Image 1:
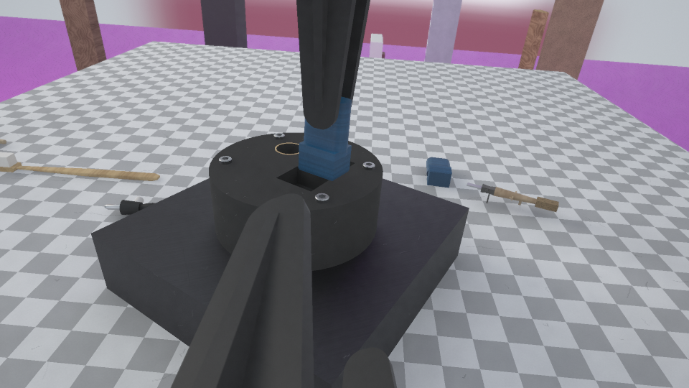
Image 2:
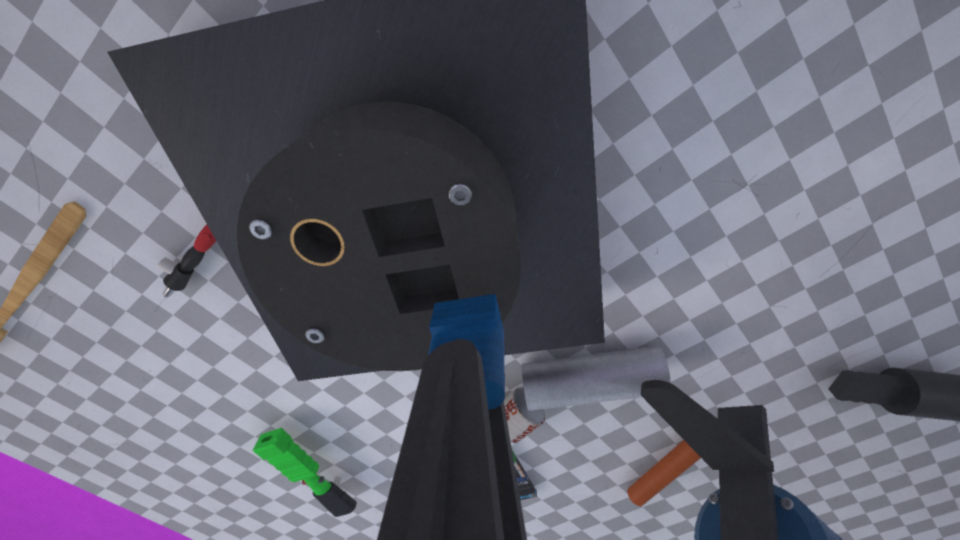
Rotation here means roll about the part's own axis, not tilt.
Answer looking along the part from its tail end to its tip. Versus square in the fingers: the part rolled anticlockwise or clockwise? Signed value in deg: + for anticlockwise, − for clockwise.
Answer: -10
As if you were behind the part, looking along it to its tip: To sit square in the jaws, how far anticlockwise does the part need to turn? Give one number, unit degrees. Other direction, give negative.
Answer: 10
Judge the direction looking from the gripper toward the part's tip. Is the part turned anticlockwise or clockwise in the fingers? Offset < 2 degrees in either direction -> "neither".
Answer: Clockwise
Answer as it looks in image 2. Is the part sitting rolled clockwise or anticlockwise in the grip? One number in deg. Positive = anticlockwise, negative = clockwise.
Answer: -10
